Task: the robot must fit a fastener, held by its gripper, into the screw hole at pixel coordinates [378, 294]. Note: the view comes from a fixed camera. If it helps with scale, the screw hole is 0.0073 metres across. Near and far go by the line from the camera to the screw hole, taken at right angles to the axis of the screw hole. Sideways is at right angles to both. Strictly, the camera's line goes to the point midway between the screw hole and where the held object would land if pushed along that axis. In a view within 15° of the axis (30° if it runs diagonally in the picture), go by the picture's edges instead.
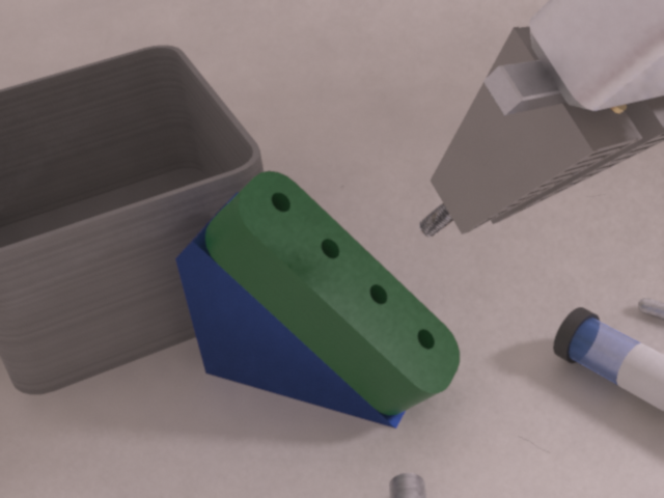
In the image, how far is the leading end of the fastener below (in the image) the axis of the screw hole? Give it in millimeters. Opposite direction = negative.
-8.1

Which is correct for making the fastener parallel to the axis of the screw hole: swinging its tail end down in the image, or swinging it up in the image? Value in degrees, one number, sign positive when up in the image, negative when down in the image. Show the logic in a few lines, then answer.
Leading end at x=426, y=228
10 mm back along its center line: x=447, y=212
If it were straight, that would be at x=448, y=213
The difference has a component of 1.2 px up in the image
At about 3.5 px/mm, that's 1.2 / 3.5 = 0.3 mm
Its tail end leans asin(0.3 / 10) = 2° that way, so its leading end points down in the image
Answer: -2

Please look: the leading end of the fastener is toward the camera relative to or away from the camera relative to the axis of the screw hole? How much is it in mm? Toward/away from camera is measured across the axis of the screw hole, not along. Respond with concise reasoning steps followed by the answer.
Leading end at x=426, y=228, screw hole at x=378, y=294
Gap along the axis ≈ 42.0 mm
Pushed straight in, it lands at x=346, y=286
Its miss has a component of 21.3 px toward the camera
Scale that way ≈ 2.19 px/mm
Offset = 21.3 / 2.19 = 9.7 mm
Answer: Toward, 9.7 mm

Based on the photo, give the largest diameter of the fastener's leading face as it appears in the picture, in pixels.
20 px

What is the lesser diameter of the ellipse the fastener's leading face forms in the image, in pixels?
13 px

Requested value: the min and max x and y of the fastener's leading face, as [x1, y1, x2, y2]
[418, 220, 434, 237]

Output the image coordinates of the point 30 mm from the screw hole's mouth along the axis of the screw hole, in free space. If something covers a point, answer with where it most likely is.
x=434, y=255

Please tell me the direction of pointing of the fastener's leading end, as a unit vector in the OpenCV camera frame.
[-0.53, 0.46, 0.72]

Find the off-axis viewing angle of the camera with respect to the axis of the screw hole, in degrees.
45°

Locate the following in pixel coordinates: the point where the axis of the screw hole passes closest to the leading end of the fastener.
x=459, y=239

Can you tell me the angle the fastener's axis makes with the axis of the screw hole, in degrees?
2°
